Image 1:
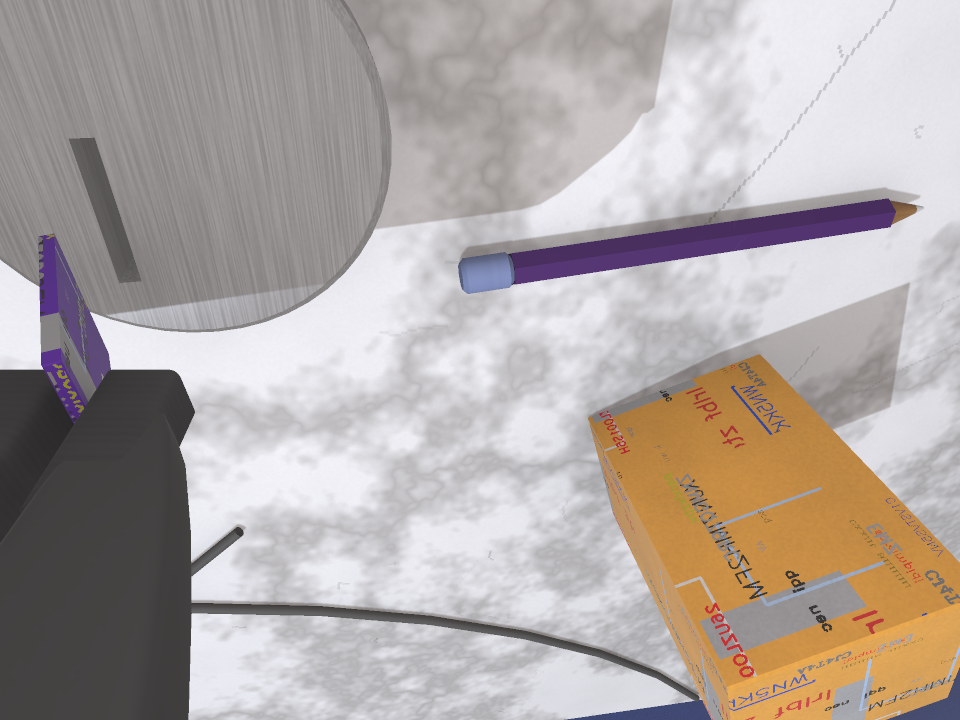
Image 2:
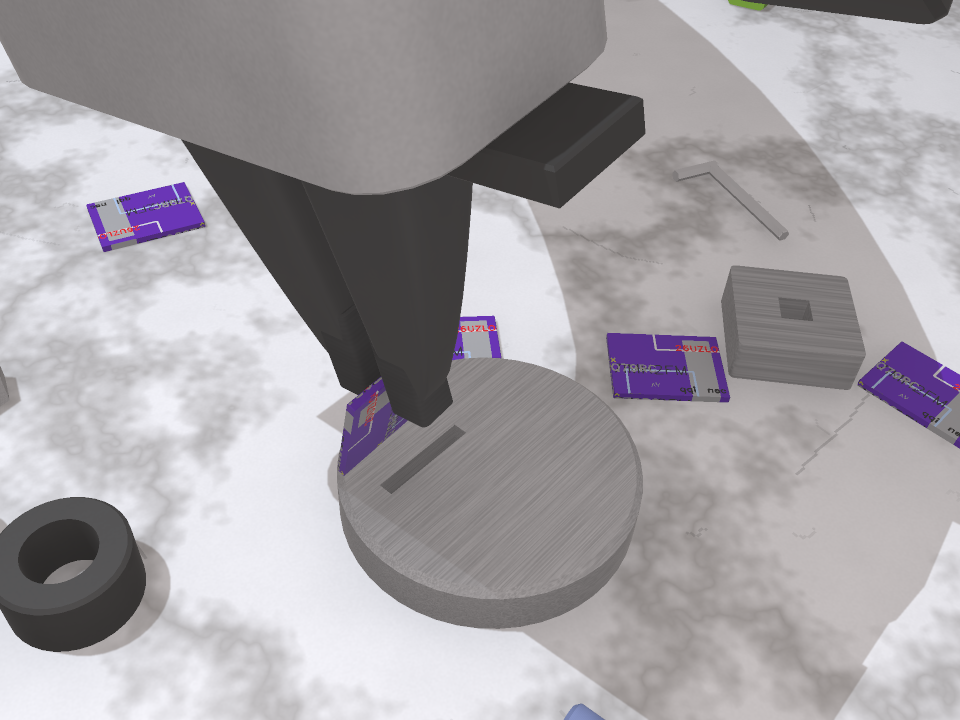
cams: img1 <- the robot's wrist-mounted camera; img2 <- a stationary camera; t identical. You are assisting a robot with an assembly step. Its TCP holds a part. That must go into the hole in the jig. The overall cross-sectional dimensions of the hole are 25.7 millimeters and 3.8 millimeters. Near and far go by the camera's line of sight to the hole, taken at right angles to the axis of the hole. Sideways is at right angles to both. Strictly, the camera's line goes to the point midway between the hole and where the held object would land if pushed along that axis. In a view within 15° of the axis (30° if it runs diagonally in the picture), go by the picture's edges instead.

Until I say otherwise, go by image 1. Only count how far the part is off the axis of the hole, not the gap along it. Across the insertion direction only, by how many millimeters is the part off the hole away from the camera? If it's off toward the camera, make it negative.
+10.5 mm

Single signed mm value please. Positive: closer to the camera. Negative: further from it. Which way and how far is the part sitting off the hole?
-10.5

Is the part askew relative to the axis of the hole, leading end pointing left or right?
Left

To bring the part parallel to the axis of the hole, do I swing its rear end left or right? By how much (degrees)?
16 degrees left
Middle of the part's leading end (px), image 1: (76, 298)
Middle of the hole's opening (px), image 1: (107, 215)
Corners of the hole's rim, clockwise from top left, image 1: (68, 138), (94, 137), (141, 281), (119, 283)
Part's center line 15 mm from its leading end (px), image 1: (81, 354)
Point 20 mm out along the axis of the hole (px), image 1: (72, 271)
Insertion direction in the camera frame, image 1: [-0.20, -0.58, 0.79]
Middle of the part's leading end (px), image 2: (379, 439)
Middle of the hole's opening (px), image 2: (424, 458)
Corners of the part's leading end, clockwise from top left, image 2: (337, 470), (412, 405), (419, 411), (343, 476)
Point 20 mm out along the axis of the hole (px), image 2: (424, 401)
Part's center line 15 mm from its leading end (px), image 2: (385, 409)
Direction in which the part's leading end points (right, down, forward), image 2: [-0.18, 0.50, 0.85]
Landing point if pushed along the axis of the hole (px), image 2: (380, 469)
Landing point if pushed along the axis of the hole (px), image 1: (94, 268)
